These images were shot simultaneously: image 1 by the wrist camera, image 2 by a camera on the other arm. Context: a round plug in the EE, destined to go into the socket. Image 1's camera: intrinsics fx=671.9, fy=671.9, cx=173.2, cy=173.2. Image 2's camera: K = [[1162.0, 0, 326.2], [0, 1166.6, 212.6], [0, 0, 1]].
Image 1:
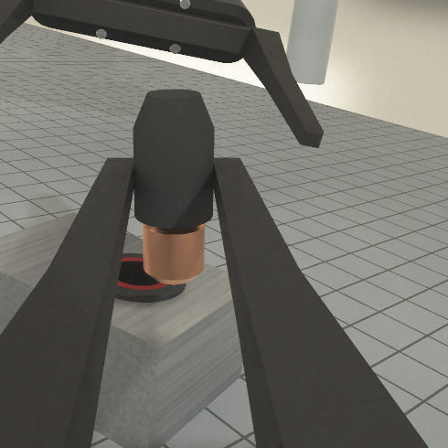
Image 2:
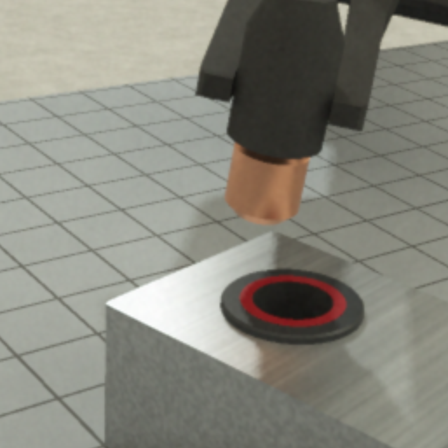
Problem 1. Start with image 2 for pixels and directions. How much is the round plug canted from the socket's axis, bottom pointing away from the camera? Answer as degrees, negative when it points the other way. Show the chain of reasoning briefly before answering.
If it were straight, the round plug would be seen about 66° from end-on
It's seen about 66° from end-on
Its upper end leans 66 - 66 = 0°
Answer: 0
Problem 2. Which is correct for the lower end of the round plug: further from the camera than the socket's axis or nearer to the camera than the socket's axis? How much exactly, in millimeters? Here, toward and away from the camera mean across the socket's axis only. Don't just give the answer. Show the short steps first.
Image 2: bottom at x=259, y=212, socket at x=293, y=300
Image 1: bottom at x=173, y=275, socket at x=137, y=273
Let g be the gap along the axis, d the offset away from image 2's camera, and s the offset to the right in image 2
s ≈ -6.7 mm
In image 2 it looks 14.6 mm out along the axis: 0.89 g + 0.46 d + 0.01 s = 14.6
In image 1 it looks 0.4 mm out along the axis: 0.9 g - 0.43 d - 0.03 s = 0.4
Solving: g = 8.0 mm, d = 16.3 mm
Answer: 16.3 mm further
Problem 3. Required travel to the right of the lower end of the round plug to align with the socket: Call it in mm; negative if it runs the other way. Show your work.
Bottom at x=259, y=212, socket at x=293, y=300
Gap along the axis ≈ 8.0 mm
Pushed straight in, it lands at x=256, y=254
Its miss has a component of 39.5 px to the left
Scale that way ≈ 5.86 px/mm
Offset = 39.5 / 5.86 = 6.7 mm
Answer: 6.7
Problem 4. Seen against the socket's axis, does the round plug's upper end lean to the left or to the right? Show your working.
Bottom at x=259, y=212
30 mm back along its center line: x=292, y=48
If it were straight, that would be at x=271, y=45
The difference has a component of 21.6 px to the right
At about 6.1 px/mm, that's 21.6 / 6.1 = 3.5 mm
Its upper end leans asin(3.5 / 30) = 7° that way, so its bottom points to the left
Answer: Right
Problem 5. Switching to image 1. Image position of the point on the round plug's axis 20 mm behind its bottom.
x=173, y=187
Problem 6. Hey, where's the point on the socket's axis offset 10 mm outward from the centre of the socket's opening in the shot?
x=142, y=234
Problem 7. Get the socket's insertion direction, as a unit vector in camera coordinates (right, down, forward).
[-0.12, 0.95, 0.29]
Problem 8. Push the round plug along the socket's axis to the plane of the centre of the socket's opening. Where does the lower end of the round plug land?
x=169, y=308
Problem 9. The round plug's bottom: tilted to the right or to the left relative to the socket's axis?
Right
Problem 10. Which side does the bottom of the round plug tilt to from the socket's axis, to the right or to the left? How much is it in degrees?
7° right
